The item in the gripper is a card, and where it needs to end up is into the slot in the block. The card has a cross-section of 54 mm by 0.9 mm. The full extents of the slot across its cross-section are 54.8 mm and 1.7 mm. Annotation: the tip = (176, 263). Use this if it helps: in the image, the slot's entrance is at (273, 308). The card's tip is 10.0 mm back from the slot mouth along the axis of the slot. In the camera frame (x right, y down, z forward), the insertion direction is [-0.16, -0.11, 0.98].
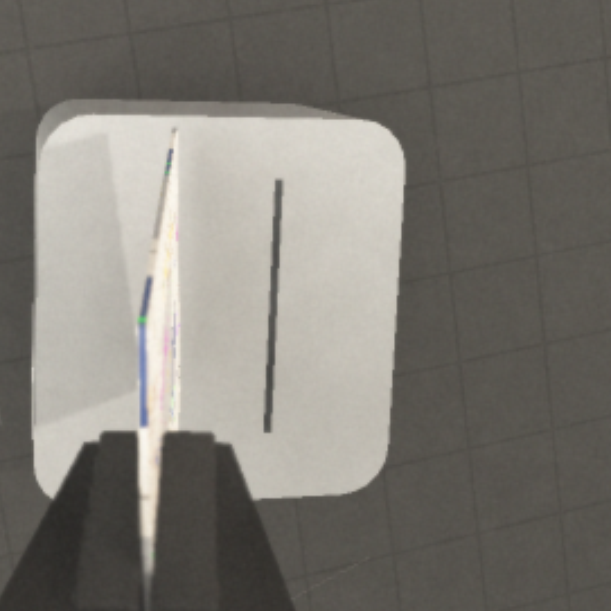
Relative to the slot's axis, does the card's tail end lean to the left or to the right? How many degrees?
12° left
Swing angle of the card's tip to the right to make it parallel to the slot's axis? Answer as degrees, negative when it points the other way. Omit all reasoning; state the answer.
-12
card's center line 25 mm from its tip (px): (171, 318)
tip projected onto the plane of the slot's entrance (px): (167, 251)
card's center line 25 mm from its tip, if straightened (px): (201, 301)
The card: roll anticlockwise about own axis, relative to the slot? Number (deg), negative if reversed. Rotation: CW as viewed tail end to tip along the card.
+3
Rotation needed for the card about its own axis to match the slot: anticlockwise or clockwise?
clockwise
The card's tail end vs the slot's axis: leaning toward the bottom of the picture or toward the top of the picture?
down
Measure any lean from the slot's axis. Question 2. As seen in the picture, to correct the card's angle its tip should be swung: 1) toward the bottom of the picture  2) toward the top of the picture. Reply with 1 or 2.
1
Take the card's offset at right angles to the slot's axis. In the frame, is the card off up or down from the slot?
up
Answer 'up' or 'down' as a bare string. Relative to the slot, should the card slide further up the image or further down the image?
down
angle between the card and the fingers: 8°
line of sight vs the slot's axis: 24°
